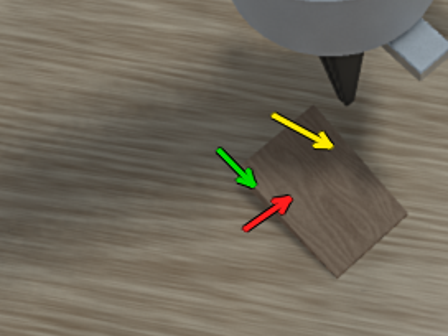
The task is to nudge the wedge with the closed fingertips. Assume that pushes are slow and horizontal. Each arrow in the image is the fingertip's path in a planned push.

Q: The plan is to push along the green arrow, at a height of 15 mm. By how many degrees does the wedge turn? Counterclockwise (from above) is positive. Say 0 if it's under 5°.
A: 13
